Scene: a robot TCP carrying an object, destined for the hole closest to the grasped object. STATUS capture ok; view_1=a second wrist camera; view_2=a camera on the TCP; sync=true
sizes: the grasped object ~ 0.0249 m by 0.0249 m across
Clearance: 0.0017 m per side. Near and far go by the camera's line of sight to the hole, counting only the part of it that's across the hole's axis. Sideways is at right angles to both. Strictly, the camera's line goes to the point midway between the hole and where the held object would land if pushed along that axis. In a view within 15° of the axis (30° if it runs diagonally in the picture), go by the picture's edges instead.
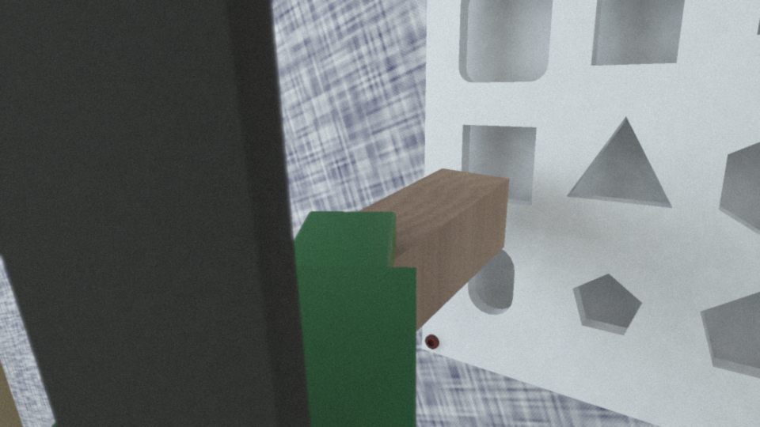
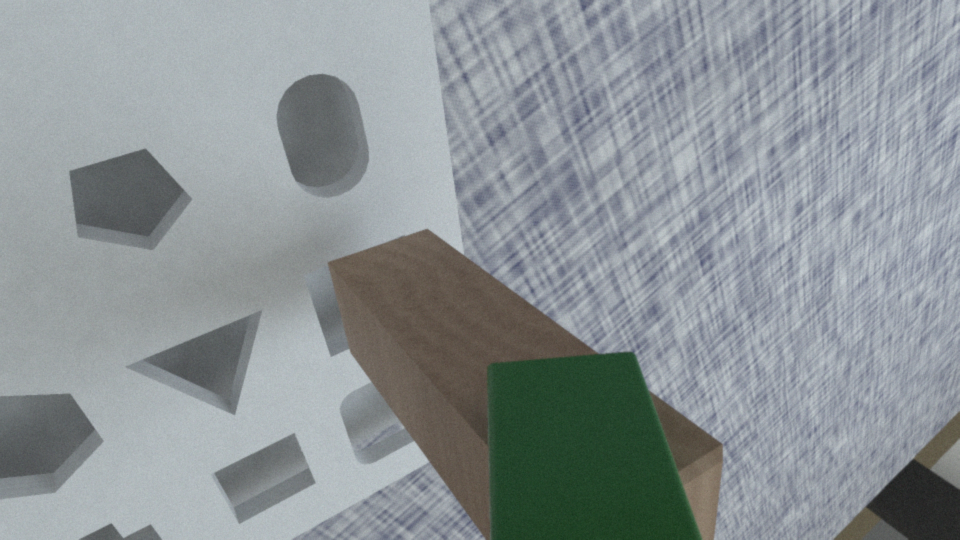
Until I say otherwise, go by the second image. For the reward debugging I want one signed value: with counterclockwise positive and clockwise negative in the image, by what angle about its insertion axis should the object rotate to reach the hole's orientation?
3°
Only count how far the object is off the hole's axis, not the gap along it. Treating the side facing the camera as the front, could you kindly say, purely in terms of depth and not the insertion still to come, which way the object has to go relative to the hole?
Toward the back
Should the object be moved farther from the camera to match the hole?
Yes
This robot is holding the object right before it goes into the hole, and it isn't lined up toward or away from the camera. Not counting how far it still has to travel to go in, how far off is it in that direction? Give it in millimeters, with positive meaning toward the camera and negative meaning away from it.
+11.8 mm
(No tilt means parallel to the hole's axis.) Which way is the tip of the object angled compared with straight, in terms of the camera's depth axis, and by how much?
Away from the camera, 6°
